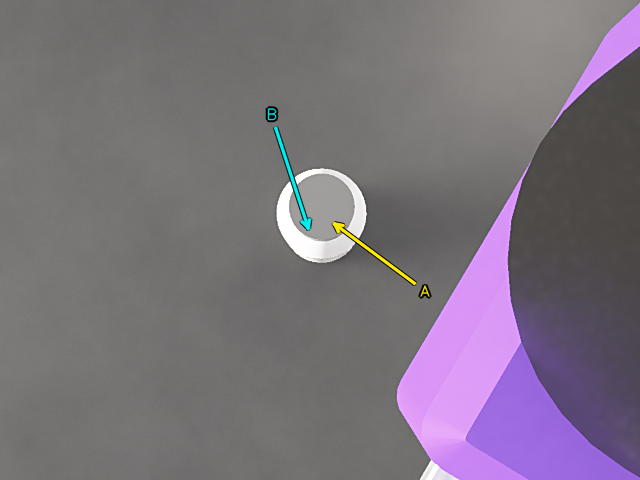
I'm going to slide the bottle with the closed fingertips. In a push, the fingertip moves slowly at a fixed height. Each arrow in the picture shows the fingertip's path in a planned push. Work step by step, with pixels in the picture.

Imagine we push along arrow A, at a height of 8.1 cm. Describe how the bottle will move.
Center of mass: (321, 217)
Path: (414, 283) to (334, 223)
The push is 8.1 cm up, and the edge of the base is 2.0 cm past the center of mass.
Tipping takes table friction over about 0.2, and most tables have more.
Answer: It starts to tip over.
